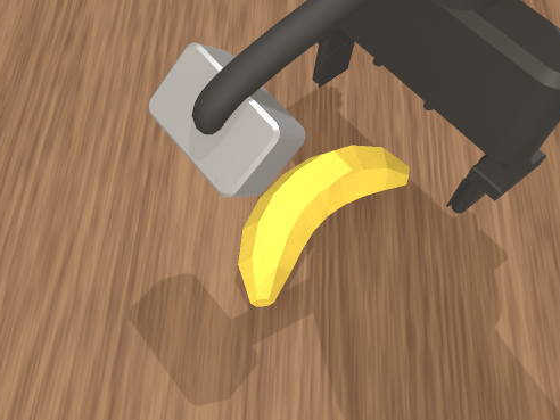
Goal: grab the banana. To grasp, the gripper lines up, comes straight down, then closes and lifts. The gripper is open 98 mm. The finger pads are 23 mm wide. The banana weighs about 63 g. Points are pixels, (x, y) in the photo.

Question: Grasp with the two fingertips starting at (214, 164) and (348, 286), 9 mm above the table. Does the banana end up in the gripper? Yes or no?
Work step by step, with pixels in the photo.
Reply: Way in: clear.
The fingers overlap it by 20 mm from their tips.
Width at the pads: 36 mm
Once gripped, the pads press on it about 5° from head-on.
Weight: about 63 g
Center of mass: (312, 203), 20 mm horizontally from the middle of where it's gripped
The pads can hold that.
Answer: Yes
